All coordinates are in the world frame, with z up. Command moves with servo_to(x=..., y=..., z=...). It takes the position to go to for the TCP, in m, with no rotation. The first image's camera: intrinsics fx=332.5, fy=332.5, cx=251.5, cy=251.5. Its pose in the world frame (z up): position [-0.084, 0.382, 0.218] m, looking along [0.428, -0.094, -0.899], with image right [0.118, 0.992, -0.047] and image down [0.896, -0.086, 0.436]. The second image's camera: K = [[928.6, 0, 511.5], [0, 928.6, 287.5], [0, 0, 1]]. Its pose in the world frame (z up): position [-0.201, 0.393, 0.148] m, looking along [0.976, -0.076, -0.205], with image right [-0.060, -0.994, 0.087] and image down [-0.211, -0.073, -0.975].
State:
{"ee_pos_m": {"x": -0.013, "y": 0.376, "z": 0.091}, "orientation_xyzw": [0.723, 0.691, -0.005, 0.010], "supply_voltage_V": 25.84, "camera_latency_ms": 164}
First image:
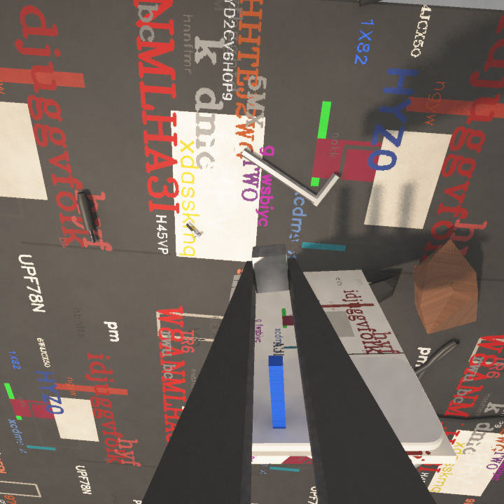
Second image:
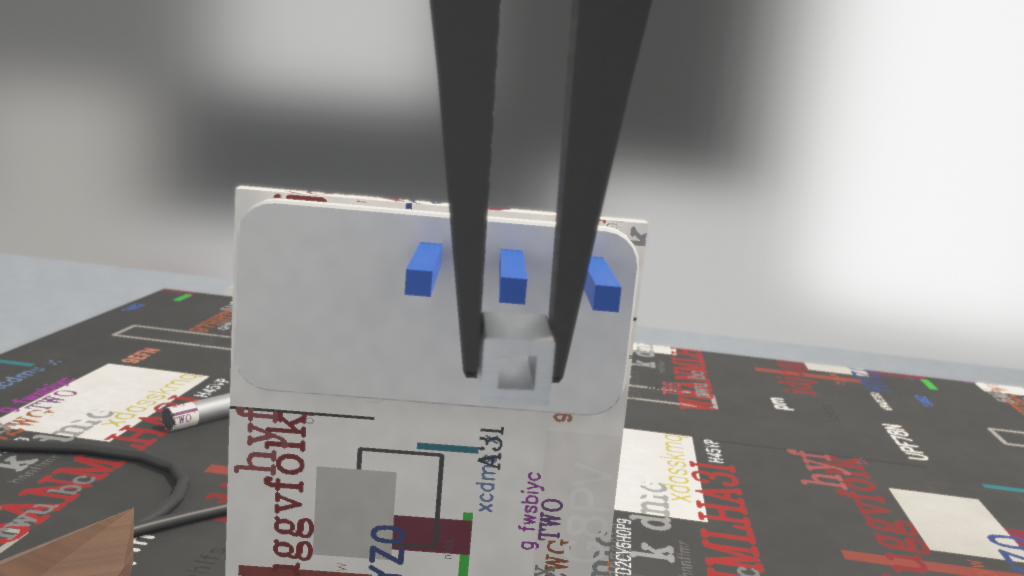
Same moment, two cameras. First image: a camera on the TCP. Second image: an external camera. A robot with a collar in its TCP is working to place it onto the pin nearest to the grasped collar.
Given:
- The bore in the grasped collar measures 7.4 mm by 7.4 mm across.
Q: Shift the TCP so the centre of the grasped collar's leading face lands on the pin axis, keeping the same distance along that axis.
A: servo_to(x=-0.013, y=0.375, z=0.094)
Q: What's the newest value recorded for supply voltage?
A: 25.84 V
